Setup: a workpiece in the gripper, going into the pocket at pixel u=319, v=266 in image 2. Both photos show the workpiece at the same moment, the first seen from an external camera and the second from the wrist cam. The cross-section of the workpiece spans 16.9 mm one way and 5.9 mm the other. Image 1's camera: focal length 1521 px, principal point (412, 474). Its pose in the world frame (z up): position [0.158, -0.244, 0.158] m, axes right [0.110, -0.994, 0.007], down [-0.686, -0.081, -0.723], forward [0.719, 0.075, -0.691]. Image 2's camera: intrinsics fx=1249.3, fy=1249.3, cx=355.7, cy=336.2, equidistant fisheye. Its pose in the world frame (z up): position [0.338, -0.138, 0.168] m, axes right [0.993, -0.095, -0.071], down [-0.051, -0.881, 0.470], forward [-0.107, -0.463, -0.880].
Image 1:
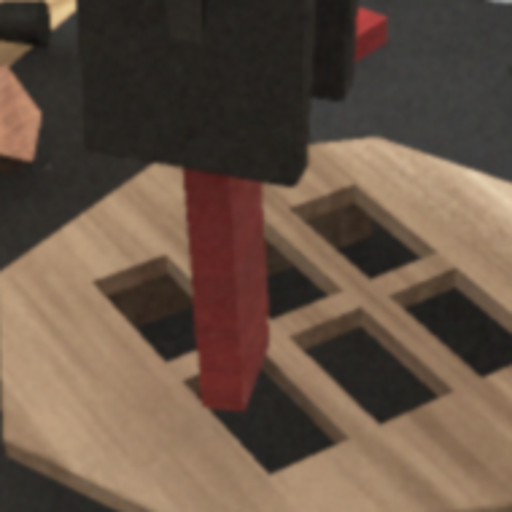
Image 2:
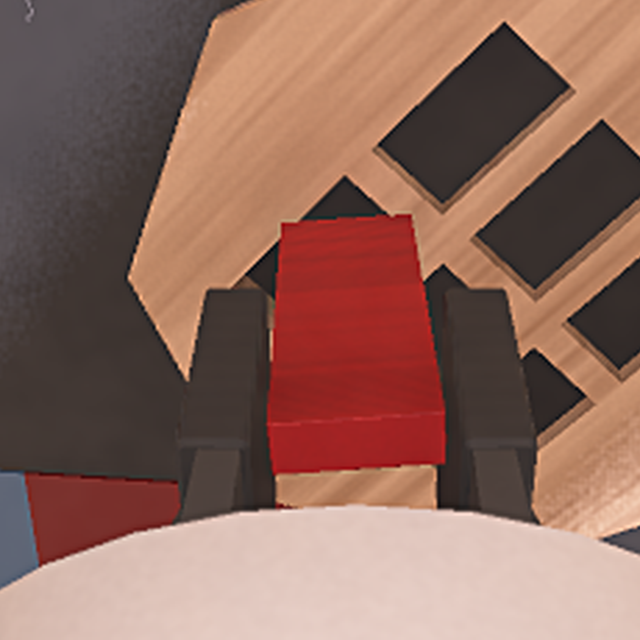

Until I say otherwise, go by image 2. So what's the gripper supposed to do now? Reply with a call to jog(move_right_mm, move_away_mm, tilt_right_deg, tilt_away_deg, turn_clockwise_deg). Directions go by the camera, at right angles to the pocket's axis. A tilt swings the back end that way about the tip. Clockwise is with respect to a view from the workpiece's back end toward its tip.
jog(-2.9, 5.8, -5, 2, -43)
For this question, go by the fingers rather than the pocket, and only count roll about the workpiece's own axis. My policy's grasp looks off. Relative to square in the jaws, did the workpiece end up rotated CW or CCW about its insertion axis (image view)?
CCW
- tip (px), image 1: (236, 375)
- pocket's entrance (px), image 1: (264, 409)
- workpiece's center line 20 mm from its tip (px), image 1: (228, 252)
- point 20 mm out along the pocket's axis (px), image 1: (255, 295)
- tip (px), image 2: (347, 238)
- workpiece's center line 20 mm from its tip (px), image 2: (351, 306)
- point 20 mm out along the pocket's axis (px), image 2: (303, 336)
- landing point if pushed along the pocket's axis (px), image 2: (349, 232)
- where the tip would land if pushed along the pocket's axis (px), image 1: (237, 386)
